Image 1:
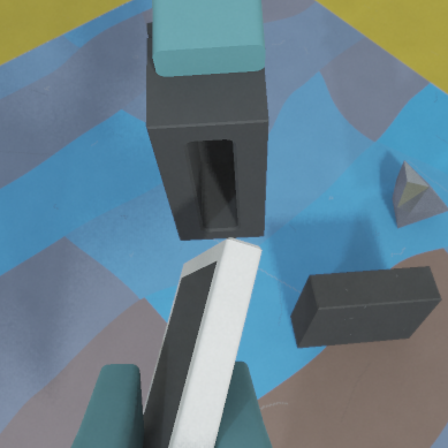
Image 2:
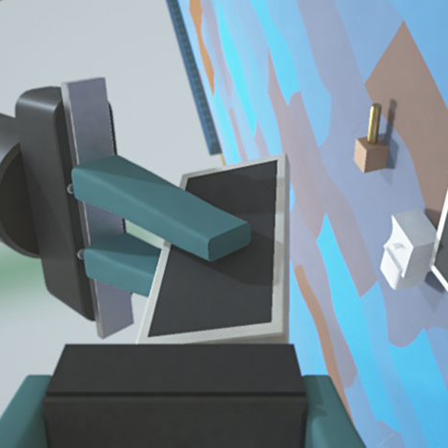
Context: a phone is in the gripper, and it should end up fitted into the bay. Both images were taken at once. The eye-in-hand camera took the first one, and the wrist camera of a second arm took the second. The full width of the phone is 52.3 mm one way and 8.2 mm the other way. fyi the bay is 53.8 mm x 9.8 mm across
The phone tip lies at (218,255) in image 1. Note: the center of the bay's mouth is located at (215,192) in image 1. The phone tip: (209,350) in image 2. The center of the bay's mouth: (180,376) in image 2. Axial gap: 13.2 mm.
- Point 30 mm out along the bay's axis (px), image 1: (220,314)
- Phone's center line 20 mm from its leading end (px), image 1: (197,335)
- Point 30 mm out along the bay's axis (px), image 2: (184,323)
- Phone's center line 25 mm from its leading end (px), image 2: (217,294)
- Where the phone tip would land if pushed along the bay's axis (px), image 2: (209,375)
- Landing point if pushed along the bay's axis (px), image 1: (216,206)
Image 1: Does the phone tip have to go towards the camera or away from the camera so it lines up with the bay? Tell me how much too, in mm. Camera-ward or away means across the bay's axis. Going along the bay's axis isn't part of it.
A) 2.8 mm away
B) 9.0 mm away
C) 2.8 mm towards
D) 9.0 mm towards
D
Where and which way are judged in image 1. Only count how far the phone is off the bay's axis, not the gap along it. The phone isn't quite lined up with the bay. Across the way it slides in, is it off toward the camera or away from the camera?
away
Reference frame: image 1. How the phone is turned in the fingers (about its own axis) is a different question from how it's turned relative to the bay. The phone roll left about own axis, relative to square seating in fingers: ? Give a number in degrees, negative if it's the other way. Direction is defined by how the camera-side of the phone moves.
-13
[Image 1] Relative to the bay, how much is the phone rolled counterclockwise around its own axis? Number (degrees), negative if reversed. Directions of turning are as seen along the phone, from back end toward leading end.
-17
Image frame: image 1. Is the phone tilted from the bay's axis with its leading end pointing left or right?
Right
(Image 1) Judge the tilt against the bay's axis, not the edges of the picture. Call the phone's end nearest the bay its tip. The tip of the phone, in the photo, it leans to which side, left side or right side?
right
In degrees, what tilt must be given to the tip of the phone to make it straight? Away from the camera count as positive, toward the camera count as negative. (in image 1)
+8°
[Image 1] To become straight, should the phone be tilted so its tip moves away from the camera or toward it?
It should be tilted so its tip moves away from the camera.
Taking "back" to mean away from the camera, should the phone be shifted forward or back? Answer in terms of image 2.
back
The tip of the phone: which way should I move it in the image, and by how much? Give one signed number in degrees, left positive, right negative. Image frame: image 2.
-6°
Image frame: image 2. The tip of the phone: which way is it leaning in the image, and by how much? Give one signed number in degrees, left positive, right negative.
6°
